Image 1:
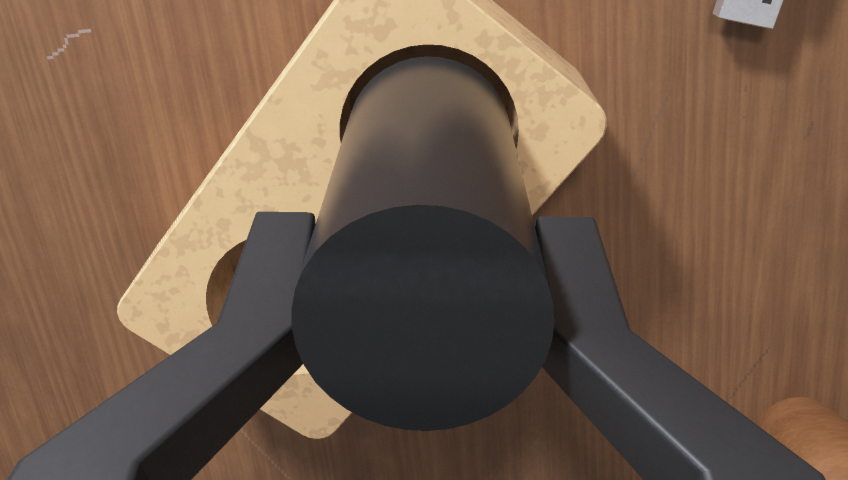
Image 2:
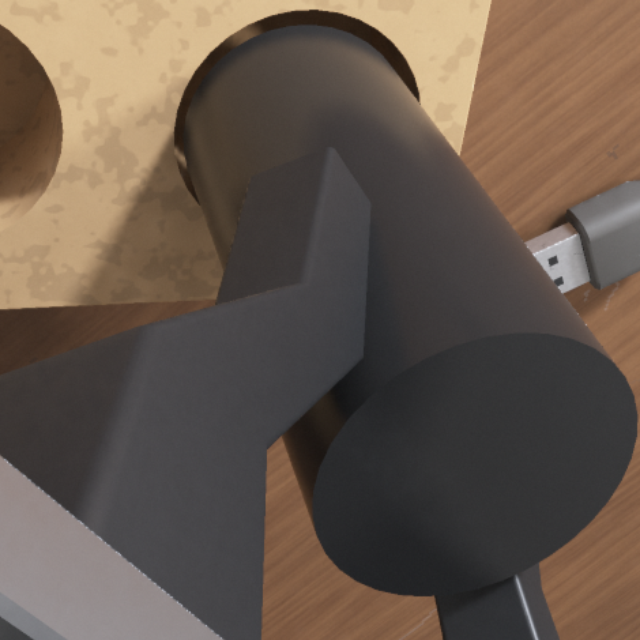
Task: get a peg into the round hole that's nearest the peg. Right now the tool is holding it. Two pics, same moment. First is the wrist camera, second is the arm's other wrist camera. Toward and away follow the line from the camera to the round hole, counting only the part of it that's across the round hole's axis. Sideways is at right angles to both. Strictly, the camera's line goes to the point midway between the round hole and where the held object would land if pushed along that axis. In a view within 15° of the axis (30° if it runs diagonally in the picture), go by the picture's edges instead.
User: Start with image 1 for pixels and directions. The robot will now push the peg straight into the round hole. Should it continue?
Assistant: Yes. It's lined up and straight, so push it straight in.
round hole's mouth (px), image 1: (429, 133)
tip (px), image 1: (429, 137)
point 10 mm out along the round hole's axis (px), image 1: (428, 151)
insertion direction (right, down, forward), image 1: [0.00, -0.42, 0.91]
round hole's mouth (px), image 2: (301, 132)
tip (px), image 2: (298, 135)
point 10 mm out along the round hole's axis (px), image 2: (320, 166)
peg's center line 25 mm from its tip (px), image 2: (348, 228)
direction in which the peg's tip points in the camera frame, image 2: [-0.31, -0.56, 0.77]
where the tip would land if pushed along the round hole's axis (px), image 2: (298, 134)
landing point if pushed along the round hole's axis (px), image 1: (429, 136)
